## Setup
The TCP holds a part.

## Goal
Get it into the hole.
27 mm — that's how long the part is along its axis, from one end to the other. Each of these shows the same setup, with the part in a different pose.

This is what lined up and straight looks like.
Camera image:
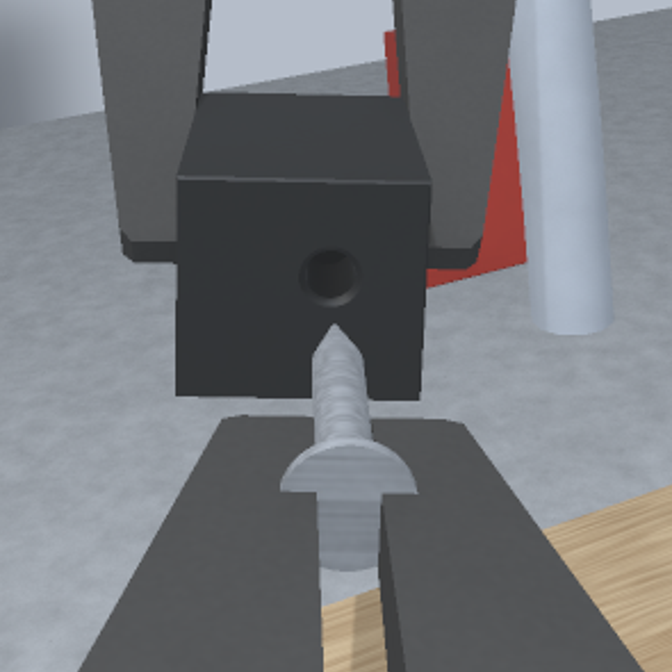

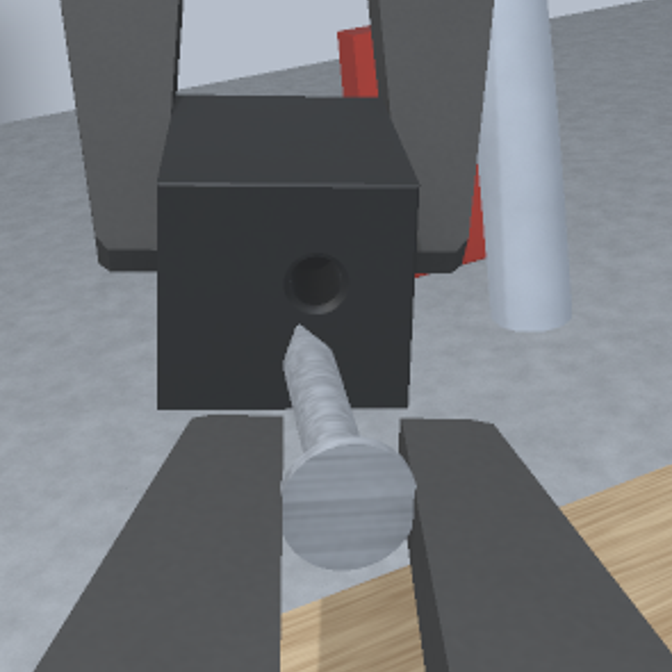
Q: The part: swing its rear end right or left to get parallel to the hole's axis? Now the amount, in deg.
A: left, 4.5°
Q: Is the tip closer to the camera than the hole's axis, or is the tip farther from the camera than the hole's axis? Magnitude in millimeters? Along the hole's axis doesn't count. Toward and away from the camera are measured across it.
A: farther, 0.4 mm
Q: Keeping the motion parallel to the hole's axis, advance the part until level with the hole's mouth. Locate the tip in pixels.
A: (295, 290)
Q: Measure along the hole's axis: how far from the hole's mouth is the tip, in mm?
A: 8.1 mm

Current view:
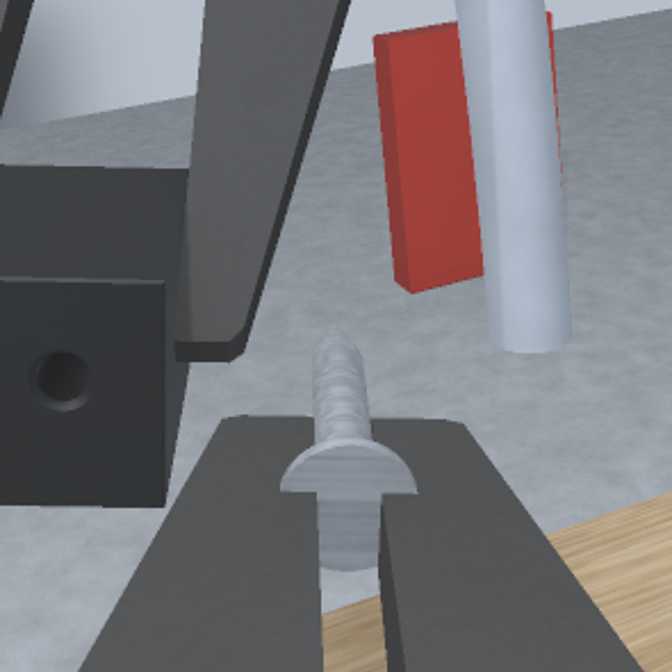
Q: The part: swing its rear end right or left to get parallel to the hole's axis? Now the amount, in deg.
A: 0.0°
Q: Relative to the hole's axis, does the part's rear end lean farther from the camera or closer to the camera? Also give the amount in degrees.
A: 0.0°
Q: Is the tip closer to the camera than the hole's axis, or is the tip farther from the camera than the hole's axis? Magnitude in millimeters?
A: closer, 10.9 mm
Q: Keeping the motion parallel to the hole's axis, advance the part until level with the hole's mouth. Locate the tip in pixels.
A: (333, 313)
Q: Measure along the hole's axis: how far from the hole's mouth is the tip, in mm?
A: 2.8 mm

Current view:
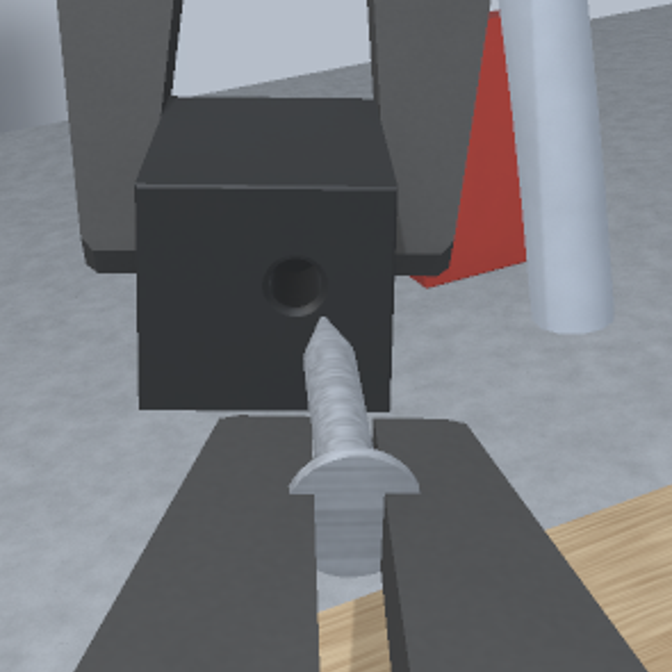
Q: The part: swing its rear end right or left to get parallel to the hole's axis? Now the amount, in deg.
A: left, 3.0°
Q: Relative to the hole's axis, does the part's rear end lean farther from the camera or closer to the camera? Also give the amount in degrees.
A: farther, 3.2°
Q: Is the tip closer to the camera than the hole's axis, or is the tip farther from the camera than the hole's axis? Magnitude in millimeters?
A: closer, 0.3 mm
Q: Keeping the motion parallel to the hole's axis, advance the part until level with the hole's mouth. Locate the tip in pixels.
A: (321, 282)
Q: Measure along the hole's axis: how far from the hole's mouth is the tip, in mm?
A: 8.1 mm

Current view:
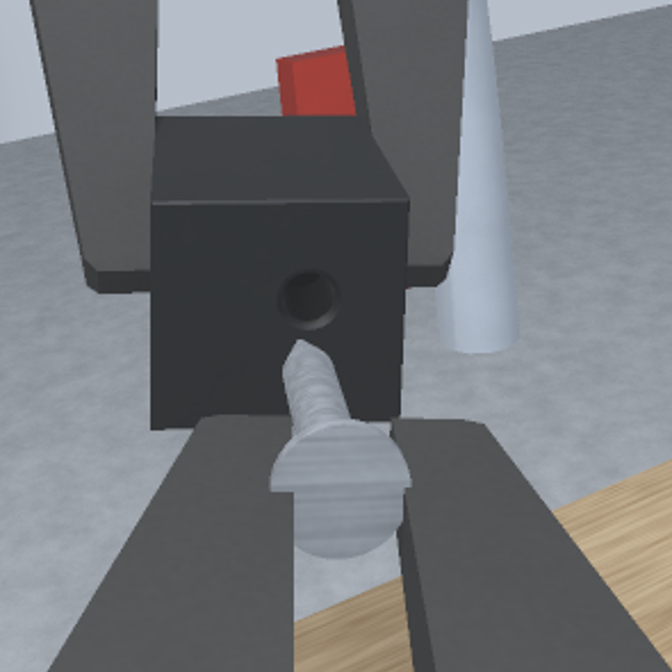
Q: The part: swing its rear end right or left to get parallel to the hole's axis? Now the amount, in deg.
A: left, 0.9°
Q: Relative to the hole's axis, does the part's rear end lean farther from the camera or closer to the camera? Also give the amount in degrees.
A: closer, 3.9°
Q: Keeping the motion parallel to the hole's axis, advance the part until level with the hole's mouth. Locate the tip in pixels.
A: (291, 303)
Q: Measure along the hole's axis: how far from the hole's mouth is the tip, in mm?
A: 8.5 mm

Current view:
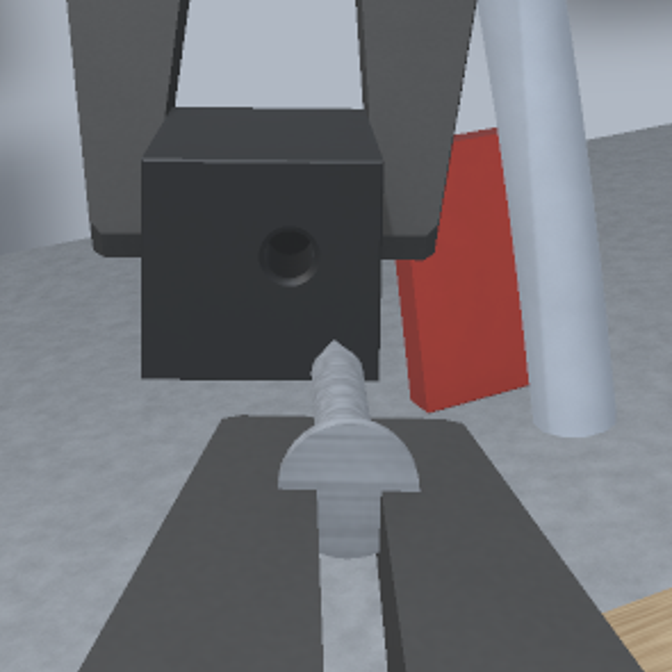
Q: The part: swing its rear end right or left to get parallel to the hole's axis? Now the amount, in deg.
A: 0.0°
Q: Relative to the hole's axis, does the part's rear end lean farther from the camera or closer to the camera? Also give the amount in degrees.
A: 0.0°
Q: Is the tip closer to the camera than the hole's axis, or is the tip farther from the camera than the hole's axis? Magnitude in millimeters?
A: farther, 3.5 mm
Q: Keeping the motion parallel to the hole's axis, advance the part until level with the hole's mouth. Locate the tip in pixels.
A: (328, 287)
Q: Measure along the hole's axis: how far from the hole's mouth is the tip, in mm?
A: 15.9 mm

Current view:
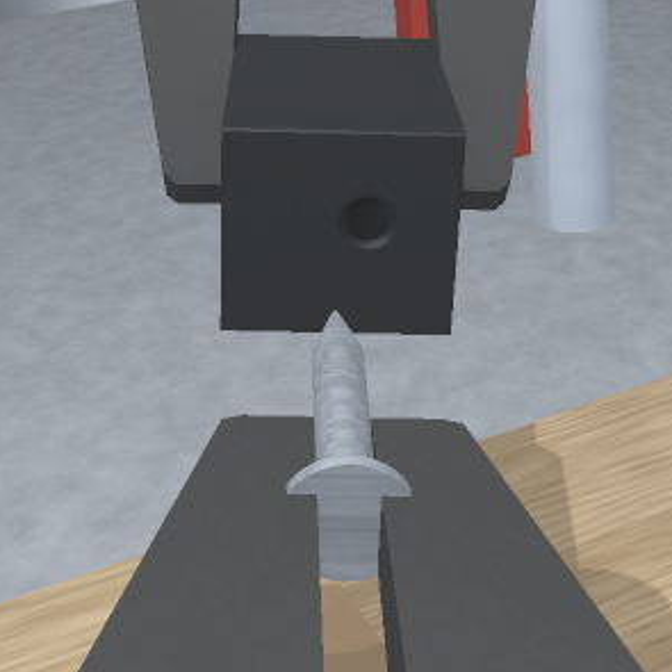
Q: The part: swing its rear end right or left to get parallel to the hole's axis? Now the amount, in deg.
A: 0.0°
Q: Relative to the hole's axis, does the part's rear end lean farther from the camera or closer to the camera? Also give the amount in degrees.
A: 0.0°
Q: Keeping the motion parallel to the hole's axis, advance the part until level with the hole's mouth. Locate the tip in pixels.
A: (329, 221)
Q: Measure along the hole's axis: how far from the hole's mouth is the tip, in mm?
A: 18.1 mm
